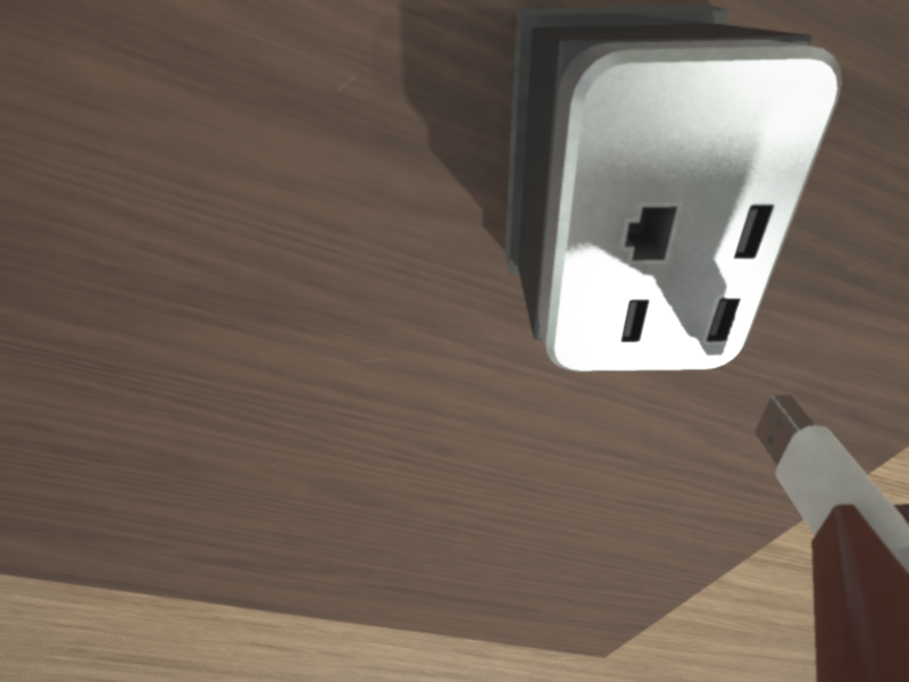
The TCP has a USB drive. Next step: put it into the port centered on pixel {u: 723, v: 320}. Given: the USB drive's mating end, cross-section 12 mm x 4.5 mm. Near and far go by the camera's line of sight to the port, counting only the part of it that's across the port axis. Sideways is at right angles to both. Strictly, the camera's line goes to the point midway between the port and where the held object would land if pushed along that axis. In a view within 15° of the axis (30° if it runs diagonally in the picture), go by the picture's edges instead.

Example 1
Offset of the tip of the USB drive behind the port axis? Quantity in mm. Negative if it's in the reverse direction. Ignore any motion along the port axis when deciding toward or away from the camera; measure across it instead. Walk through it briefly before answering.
Tip at (771, 413), port at (723, 320)
Gap along the axis ≈ 16.3 mm
Pushed straight in, it lands at (739, 370)
Its miss has a component of 51.7 px away from the viewer
Scale that way ≈ 3.0 px/mm
Offset = 51.7 / 3.0 = 17.2 mm
Answer: +17.2
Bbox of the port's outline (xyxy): [705, 296, 742, 341]
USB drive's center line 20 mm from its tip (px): (823, 483)
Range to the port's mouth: 13.8 cm
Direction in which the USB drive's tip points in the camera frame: [0.01, -0.57, 0.82]
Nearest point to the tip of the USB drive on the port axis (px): (756, 360)
